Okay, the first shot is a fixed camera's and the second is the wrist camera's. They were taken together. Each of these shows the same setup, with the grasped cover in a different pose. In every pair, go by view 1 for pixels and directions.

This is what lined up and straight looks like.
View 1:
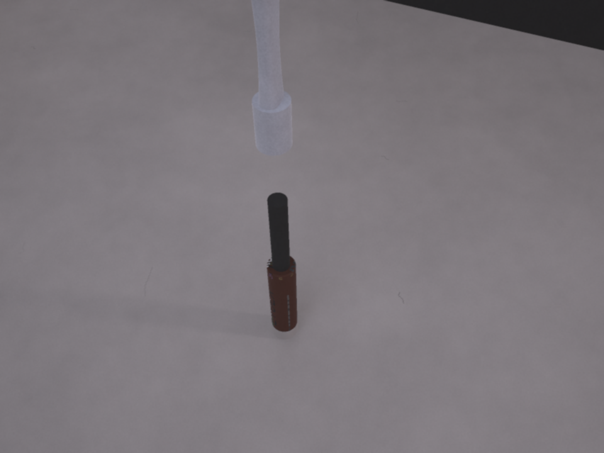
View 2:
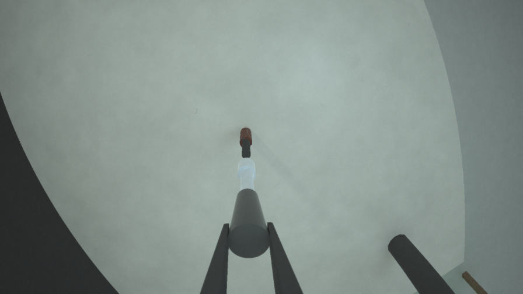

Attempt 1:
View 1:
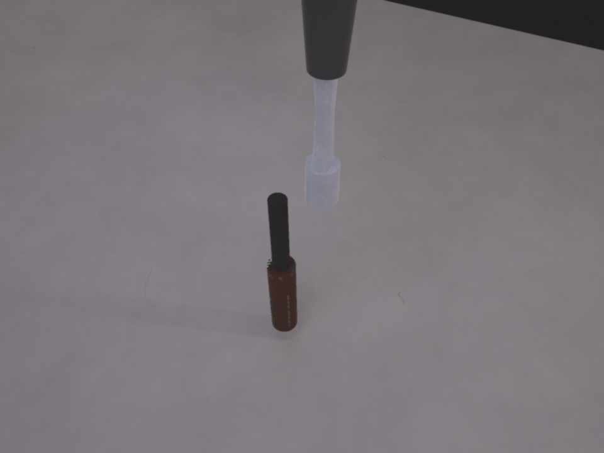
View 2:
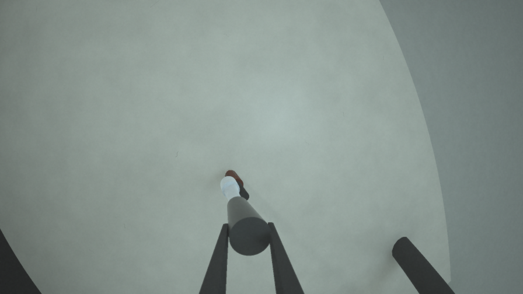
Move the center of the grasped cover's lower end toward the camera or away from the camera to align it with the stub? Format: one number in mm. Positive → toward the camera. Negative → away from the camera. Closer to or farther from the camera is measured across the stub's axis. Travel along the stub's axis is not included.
-1.1
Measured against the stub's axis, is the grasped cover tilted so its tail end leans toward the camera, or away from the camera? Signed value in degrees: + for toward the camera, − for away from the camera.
-1
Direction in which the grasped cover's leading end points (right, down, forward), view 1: [0.00, 0.66, 0.75]
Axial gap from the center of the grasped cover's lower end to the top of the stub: 1.2 mm

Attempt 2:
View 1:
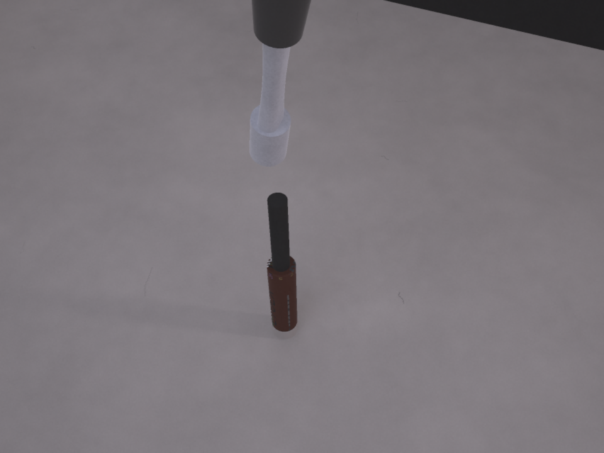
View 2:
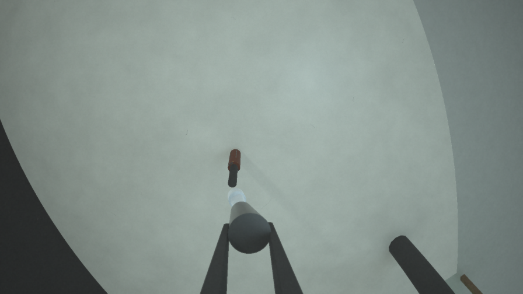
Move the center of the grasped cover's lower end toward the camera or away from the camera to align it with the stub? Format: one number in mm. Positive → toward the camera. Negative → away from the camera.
-3.7
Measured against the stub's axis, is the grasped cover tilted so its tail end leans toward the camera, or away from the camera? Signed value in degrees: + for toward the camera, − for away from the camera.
+16
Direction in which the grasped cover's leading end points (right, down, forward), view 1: [-0.10, 0.41, 0.91]
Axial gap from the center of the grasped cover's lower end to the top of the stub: 30.0 mm

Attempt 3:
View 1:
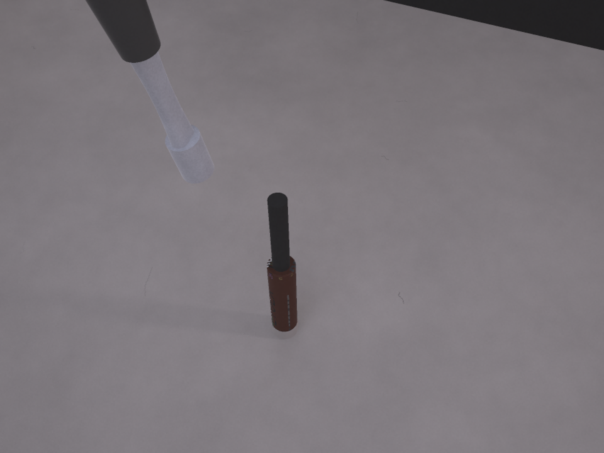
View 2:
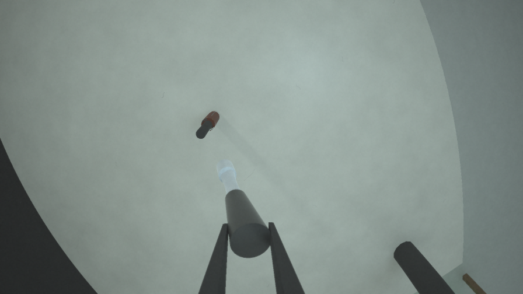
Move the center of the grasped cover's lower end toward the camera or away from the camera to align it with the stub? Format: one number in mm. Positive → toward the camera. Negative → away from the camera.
+11.6
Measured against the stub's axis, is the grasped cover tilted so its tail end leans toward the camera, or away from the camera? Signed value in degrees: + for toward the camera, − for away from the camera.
+5
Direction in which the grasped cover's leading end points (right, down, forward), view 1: [0.15, 0.55, 0.82]
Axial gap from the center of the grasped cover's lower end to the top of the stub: 10.3 mm

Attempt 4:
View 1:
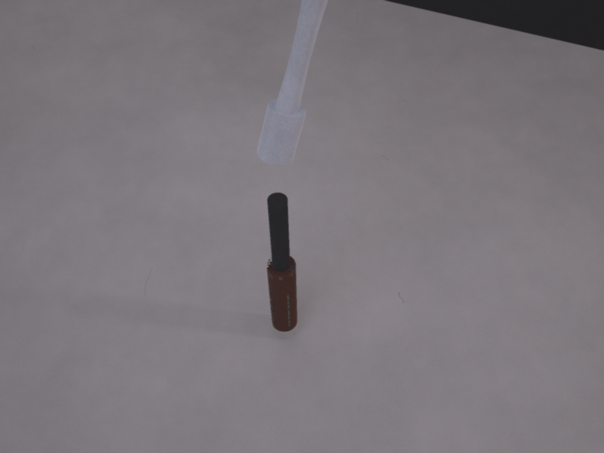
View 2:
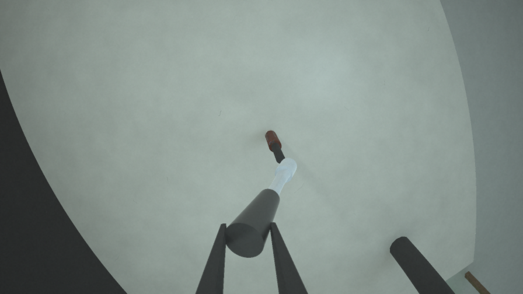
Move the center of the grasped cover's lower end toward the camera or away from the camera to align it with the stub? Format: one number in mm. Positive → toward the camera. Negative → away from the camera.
-4.5
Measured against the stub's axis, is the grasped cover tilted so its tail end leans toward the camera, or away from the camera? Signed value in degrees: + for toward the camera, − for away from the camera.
-13
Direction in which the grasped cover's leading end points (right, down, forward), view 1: [-0.25, 0.78, 0.57]
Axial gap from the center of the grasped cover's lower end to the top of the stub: 27.9 mm

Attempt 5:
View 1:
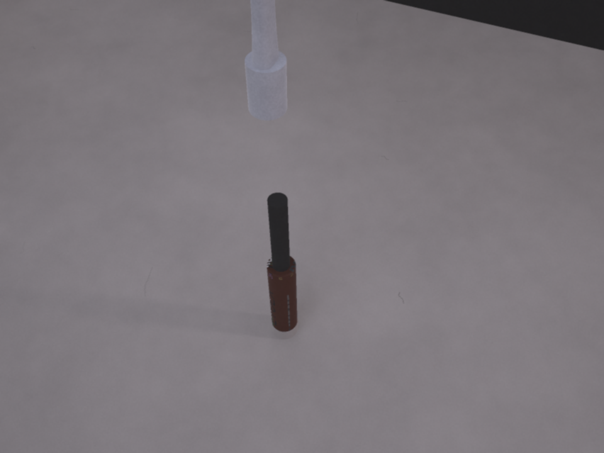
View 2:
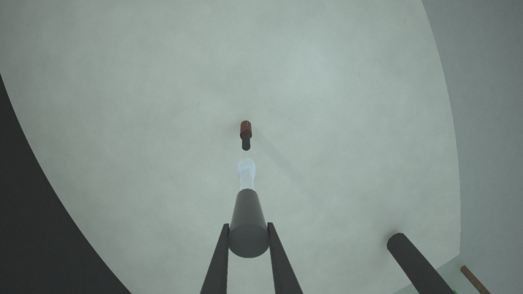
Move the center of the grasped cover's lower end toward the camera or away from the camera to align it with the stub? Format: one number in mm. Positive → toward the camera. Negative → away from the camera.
+1.9
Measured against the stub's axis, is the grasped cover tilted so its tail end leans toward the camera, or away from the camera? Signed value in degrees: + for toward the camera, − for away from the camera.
+1
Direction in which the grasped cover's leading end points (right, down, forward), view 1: [-0.01, 0.63, 0.78]
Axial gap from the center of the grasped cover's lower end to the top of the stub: 44.6 mm
